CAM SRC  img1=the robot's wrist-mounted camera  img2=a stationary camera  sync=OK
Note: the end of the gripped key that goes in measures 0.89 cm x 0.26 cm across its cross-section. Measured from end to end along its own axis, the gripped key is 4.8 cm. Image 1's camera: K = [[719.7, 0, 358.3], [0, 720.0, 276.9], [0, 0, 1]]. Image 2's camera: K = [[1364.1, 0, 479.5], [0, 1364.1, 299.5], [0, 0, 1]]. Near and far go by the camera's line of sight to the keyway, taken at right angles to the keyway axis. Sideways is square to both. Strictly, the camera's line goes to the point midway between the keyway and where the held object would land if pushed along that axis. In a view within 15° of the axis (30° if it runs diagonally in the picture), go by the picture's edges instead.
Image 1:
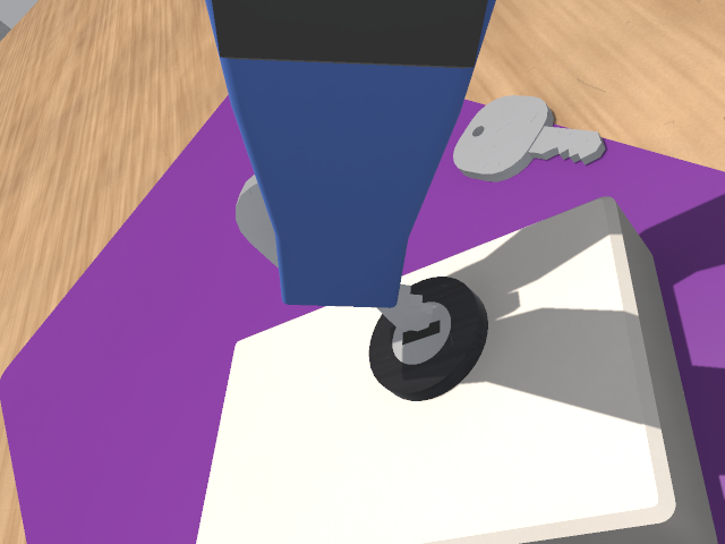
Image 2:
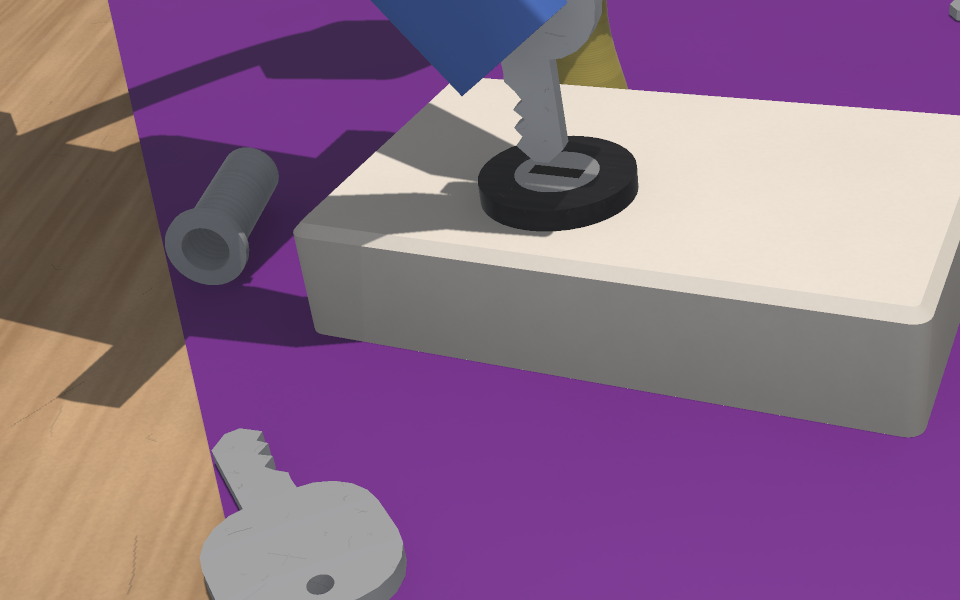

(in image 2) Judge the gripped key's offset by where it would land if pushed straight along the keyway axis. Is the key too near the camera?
No
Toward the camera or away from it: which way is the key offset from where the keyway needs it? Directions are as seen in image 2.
Away
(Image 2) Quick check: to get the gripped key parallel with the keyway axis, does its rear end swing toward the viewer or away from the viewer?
Away
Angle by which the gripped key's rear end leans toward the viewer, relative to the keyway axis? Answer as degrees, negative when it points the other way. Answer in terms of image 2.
5
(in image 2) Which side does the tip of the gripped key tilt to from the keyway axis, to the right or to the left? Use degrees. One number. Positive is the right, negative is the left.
3
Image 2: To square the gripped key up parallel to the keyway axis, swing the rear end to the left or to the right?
Right
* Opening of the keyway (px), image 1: (421, 332)
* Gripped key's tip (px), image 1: (423, 324)
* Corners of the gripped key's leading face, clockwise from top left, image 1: (418, 321), (428, 317), (428, 327), (417, 331)
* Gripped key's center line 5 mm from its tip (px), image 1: (409, 311)
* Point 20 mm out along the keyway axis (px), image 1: (364, 285)
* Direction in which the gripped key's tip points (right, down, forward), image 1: [0.60, 0.59, 0.54]
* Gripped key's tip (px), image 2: (544, 158)
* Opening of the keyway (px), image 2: (556, 171)
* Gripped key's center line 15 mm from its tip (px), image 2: (531, 82)
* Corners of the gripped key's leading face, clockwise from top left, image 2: (539, 153), (553, 154), (548, 162), (534, 161)
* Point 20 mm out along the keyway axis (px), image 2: (545, 64)
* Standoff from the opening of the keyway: 2 mm
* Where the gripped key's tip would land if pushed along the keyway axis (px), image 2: (545, 170)
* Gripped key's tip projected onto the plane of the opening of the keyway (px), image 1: (429, 329)
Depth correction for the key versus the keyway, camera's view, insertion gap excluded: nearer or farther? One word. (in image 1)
farther
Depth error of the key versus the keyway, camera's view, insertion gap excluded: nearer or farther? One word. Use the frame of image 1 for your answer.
nearer
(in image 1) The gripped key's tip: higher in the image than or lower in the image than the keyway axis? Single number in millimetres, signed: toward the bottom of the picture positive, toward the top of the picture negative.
-2
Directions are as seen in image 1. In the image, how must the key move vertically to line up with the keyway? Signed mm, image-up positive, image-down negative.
-2 mm
